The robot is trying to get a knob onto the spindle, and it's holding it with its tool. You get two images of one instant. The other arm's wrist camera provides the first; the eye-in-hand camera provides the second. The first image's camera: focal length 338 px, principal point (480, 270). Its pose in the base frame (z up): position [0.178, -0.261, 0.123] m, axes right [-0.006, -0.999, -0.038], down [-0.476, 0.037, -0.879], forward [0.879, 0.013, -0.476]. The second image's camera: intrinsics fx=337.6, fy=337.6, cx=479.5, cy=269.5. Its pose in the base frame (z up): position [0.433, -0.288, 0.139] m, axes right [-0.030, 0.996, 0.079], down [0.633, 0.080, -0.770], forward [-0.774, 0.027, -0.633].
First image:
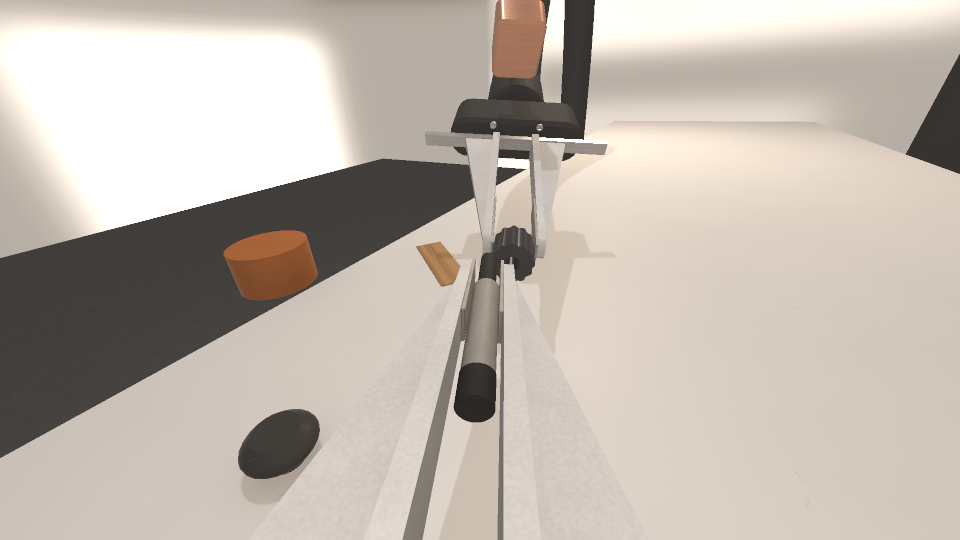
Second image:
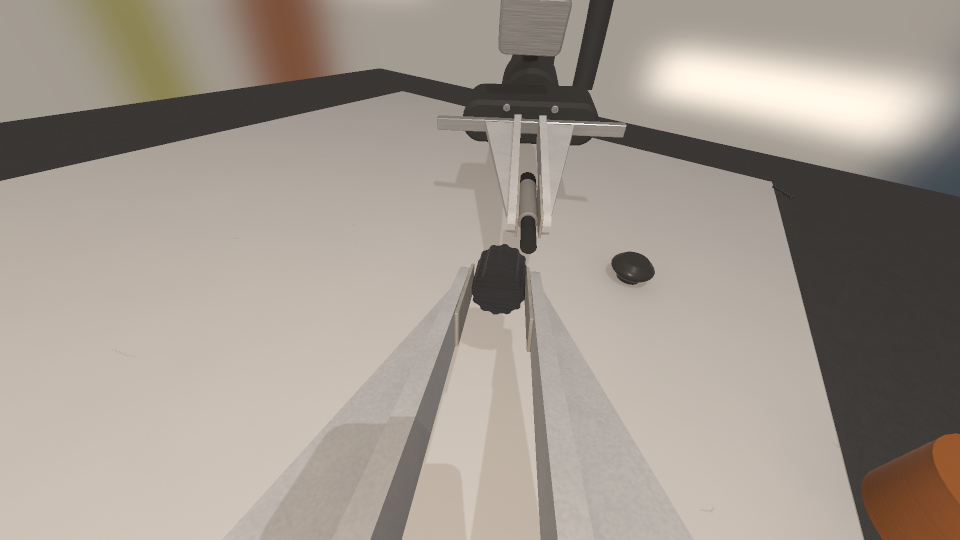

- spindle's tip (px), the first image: (489, 259)
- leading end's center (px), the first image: (512, 263)
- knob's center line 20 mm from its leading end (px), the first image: (513, 244)
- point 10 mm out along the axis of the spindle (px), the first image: (490, 249)
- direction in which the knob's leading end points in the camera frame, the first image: [-0.11, 0.52, -0.85]
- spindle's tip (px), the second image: (528, 247)
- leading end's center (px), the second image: (502, 264)
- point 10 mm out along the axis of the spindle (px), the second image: (528, 260)
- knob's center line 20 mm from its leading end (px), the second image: (497, 294)
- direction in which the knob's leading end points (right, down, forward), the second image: [0.15, -0.58, 0.80]
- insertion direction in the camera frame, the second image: [0.11, -0.59, 0.80]
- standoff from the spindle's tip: 6.9 mm
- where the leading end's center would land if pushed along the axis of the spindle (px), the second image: (503, 255)
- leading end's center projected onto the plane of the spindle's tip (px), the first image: (512, 271)
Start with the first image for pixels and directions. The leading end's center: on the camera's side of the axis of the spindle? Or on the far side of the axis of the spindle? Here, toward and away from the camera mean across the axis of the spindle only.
far side
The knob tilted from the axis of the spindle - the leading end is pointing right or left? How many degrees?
left, 2.5°
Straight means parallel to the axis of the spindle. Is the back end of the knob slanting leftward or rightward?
It slants rightward.
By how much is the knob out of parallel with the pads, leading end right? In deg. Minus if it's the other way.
-2.5
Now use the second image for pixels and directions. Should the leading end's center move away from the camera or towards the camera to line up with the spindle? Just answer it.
towards
